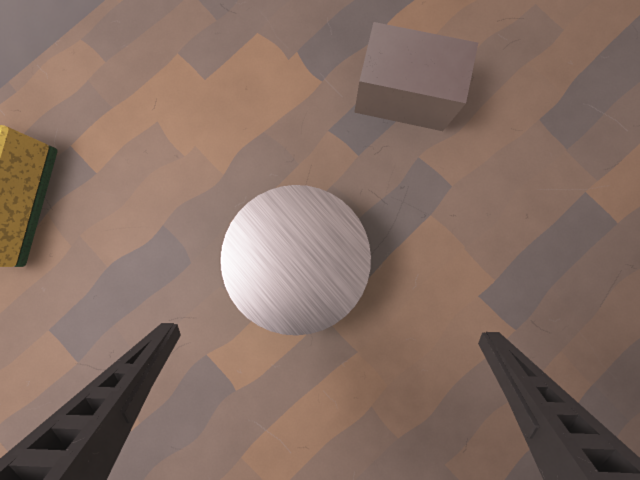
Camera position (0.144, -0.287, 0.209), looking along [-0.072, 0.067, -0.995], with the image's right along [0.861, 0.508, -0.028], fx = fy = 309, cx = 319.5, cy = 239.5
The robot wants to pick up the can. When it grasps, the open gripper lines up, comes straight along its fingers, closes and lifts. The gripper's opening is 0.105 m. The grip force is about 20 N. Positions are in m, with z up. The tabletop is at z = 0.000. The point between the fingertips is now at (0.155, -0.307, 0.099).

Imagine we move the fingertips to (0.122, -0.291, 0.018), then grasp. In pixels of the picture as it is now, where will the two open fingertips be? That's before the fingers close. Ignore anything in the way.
(212, 254) and (381, 257)

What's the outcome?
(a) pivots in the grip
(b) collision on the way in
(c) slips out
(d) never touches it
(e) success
e
